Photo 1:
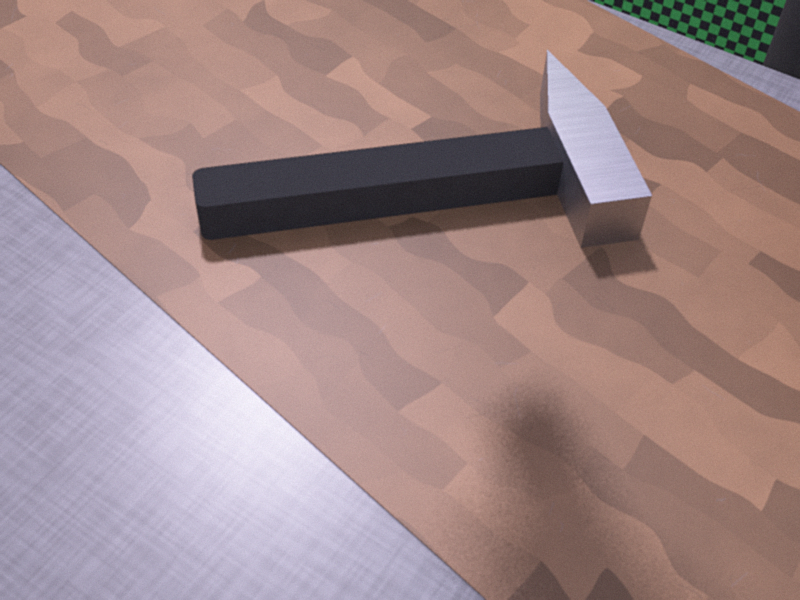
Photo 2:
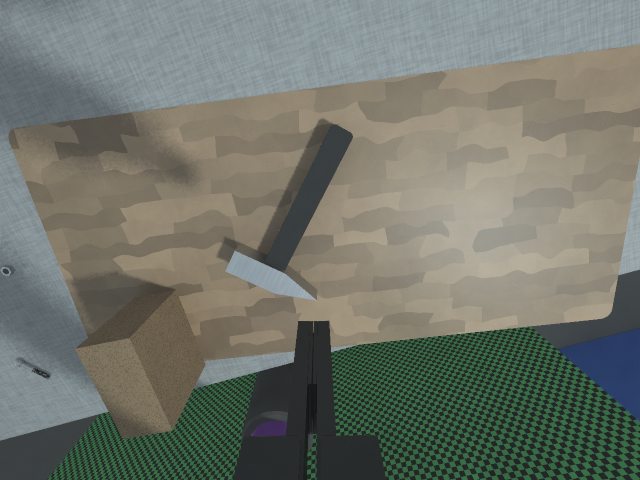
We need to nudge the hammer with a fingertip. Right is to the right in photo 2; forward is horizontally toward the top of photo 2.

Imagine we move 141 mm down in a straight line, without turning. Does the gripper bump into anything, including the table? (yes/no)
no
